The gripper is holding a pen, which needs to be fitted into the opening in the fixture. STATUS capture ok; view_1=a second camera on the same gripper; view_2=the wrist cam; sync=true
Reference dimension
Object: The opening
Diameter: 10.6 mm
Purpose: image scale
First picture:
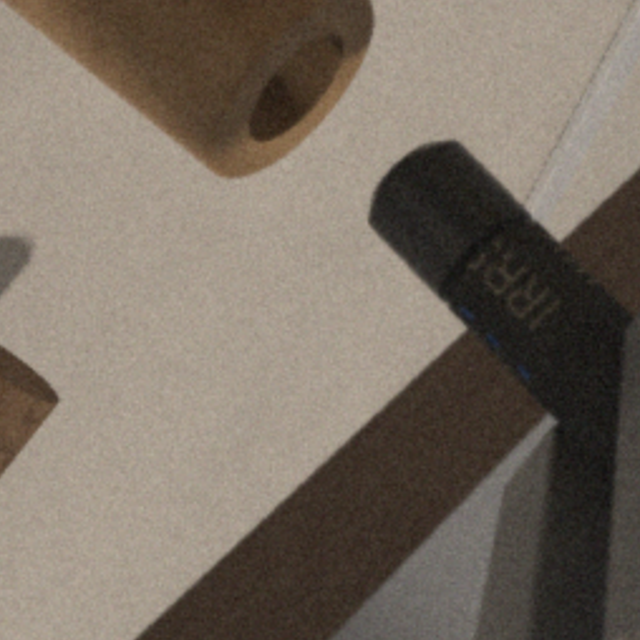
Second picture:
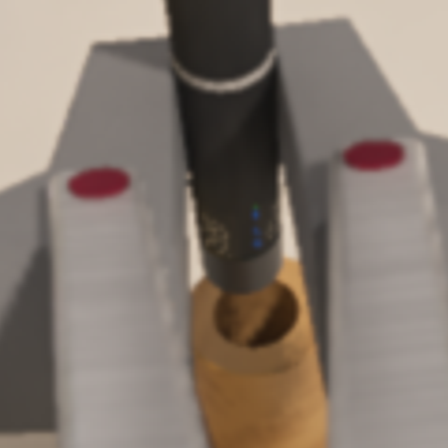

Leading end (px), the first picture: (408, 177)
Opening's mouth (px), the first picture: (297, 88)
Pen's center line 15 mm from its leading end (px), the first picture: (538, 310)
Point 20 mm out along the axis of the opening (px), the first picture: (490, 241)
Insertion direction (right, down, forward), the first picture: [-0.78, -0.61, 0.14]
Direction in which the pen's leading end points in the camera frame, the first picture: [-0.70, -0.68, 0.22]
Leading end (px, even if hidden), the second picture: (242, 262)
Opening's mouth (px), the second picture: (256, 311)
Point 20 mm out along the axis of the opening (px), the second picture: (236, 216)
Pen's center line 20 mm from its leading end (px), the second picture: (234, 172)
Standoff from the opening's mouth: 11.9 mm
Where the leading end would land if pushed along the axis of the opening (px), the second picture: (254, 316)
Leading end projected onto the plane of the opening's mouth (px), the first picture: (294, 86)

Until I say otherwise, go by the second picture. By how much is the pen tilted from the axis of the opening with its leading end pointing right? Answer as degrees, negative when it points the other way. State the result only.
-3

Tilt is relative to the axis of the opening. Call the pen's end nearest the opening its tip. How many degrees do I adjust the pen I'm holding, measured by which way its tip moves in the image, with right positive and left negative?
3°

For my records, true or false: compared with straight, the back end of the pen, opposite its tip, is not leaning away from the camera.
True

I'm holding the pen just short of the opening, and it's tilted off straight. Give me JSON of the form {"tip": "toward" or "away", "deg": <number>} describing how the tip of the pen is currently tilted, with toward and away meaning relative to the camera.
{"tip": "away", "deg": 7}

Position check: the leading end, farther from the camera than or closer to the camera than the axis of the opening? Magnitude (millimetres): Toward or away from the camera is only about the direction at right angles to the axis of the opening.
0.6 mm closer

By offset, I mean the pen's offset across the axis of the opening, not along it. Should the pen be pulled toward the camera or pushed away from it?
pushed

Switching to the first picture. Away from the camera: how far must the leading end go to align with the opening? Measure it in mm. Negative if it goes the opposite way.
0.7

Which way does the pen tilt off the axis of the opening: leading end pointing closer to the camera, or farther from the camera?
Farther

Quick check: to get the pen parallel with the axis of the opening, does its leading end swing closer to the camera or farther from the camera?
Closer
